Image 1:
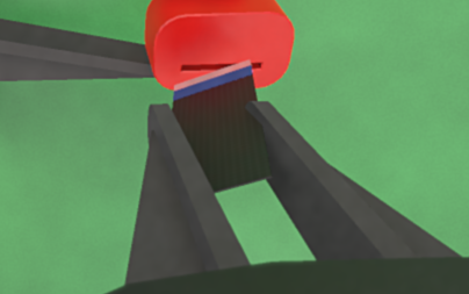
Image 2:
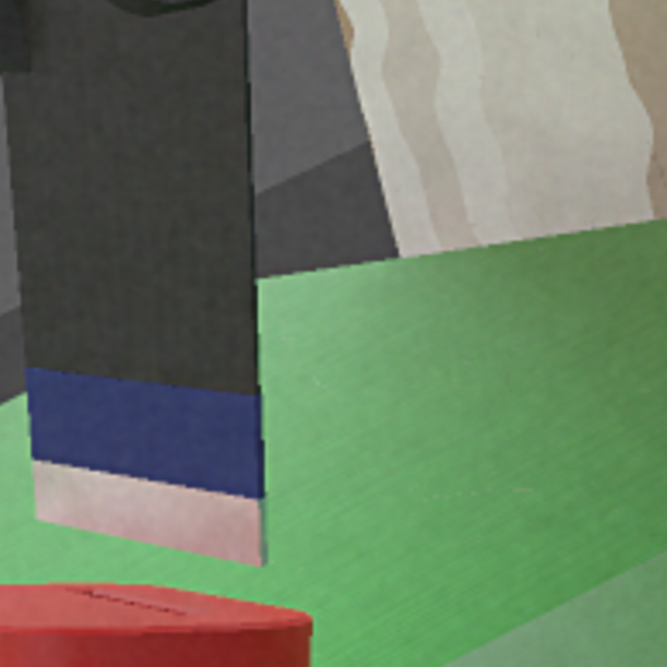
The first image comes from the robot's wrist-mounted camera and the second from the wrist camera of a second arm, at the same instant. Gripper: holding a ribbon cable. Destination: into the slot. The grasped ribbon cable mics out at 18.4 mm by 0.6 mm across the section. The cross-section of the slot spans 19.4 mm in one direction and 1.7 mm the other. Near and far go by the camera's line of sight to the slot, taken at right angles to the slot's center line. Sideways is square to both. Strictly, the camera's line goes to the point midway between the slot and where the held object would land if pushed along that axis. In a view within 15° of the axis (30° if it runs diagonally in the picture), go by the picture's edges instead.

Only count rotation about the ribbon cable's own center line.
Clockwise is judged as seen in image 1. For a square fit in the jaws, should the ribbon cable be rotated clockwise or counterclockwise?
clockwise
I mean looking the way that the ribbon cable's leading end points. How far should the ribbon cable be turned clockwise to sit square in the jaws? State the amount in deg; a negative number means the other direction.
+24
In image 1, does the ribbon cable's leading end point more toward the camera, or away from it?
away
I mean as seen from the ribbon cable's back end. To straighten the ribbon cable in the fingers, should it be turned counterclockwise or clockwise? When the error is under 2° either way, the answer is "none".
clockwise
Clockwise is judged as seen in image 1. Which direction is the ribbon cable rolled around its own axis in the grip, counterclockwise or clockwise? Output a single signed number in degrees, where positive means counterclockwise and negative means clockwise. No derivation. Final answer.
+24
